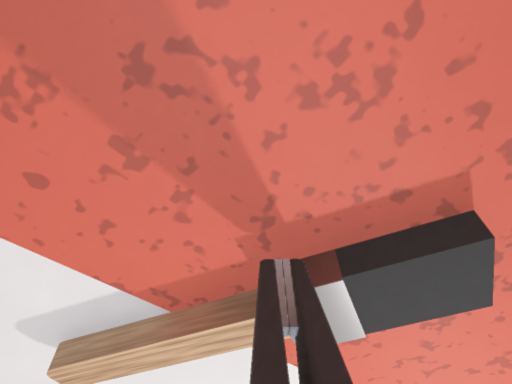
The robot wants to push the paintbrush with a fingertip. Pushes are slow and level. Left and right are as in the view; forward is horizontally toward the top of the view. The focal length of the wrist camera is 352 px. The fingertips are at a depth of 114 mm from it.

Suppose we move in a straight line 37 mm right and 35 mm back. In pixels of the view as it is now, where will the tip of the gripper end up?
[373, 319]

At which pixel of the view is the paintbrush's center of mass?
[277, 313]

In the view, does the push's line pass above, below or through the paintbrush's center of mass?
Above it

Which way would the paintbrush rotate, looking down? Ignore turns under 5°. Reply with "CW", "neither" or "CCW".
CW
